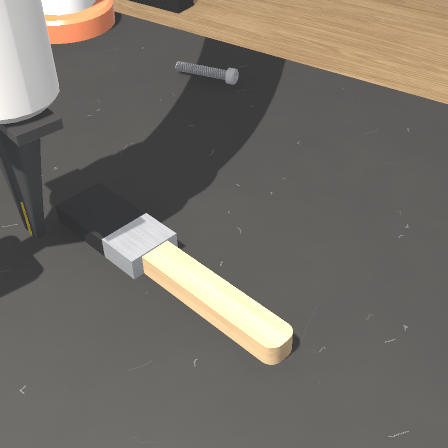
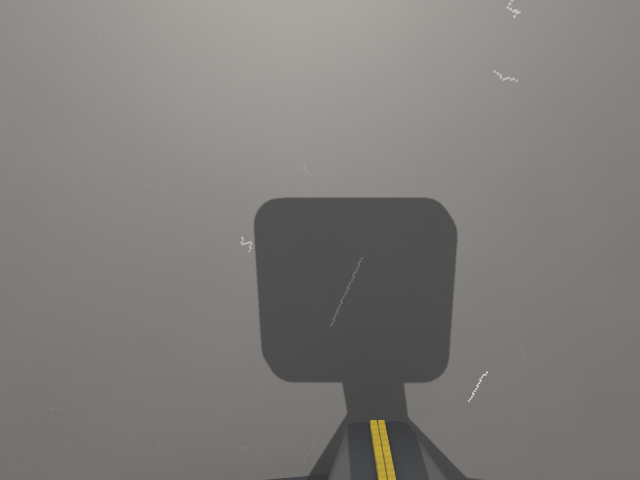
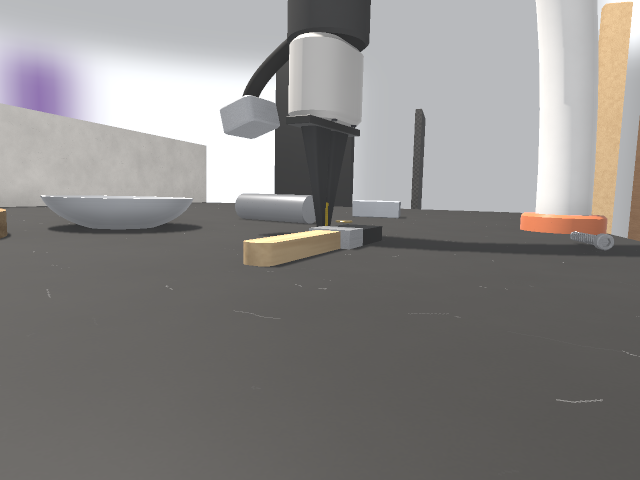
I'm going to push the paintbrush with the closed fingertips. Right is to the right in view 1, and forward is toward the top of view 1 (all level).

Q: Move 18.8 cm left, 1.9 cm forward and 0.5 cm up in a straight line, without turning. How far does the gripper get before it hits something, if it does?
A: About 15.0 cm
